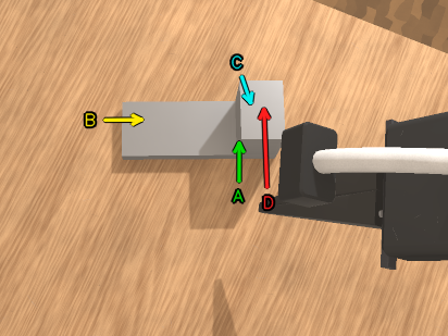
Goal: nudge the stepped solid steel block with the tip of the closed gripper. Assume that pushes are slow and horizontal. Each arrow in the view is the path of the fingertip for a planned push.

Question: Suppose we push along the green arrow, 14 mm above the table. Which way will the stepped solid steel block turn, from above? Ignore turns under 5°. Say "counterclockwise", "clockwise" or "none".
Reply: counterclockwise
